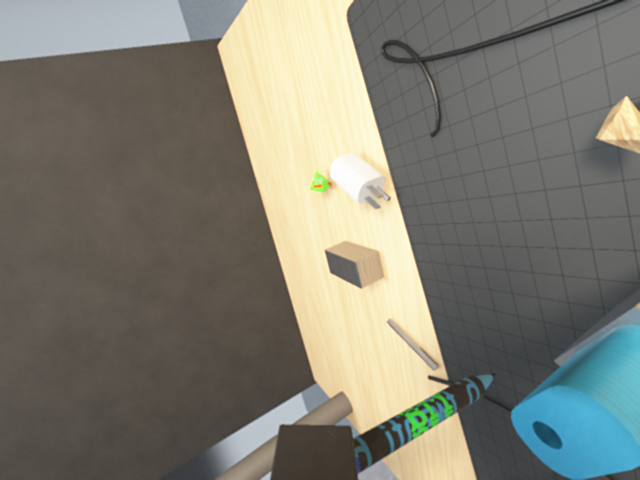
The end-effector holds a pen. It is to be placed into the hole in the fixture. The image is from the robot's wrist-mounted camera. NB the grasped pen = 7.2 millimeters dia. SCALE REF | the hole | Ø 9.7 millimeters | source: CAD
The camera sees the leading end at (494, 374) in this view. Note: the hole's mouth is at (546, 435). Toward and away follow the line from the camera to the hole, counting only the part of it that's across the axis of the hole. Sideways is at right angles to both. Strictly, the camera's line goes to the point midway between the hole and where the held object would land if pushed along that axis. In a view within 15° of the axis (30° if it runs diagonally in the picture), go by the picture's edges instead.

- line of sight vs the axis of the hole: 55°
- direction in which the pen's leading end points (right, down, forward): [0.84, -0.10, 0.54]
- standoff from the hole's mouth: 6.3 mm
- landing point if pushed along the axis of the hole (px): (505, 365)
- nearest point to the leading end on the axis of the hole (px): (536, 445)
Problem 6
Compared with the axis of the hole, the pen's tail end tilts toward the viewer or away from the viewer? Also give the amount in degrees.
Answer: toward, 16°
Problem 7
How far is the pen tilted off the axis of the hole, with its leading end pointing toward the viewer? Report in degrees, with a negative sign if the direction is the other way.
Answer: -16
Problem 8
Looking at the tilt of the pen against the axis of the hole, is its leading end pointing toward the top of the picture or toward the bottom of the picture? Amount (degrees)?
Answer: down, 3°
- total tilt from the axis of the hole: 16°
